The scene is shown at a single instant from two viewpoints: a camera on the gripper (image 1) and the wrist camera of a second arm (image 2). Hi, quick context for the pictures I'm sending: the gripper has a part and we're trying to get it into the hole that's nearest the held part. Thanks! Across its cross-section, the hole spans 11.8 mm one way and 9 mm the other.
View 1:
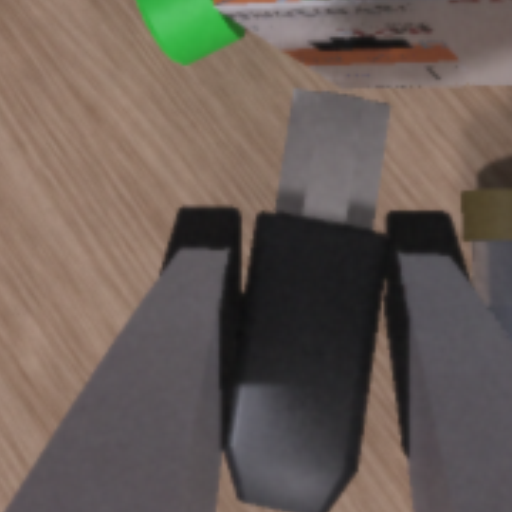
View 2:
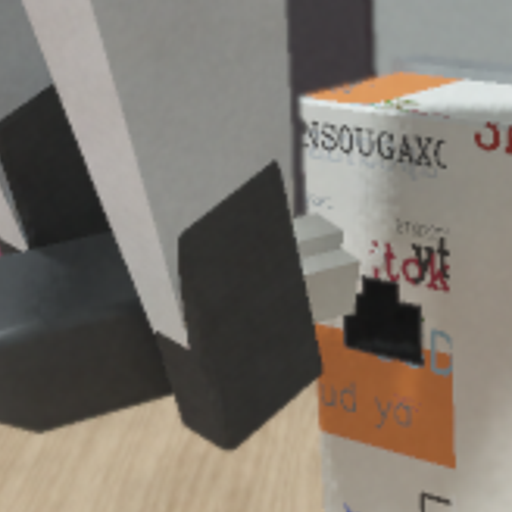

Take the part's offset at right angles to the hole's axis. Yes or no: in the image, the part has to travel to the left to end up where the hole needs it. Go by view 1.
No
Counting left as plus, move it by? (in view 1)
-2.5 mm
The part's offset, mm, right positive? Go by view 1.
-2.5 mm
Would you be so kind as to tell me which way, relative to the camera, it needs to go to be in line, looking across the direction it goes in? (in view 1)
Away from the camera
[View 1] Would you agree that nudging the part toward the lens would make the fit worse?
Yes
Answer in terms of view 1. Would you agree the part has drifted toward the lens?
Yes
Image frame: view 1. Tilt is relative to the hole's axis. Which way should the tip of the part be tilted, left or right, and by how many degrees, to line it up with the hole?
Left, 9.0 degrees
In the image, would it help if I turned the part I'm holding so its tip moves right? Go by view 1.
No
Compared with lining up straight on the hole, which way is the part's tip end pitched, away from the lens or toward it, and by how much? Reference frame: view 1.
Toward the lens, 1.8°
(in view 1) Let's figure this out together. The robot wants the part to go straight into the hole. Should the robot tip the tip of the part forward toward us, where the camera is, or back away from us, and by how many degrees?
Back away from us, 1.8 degrees.
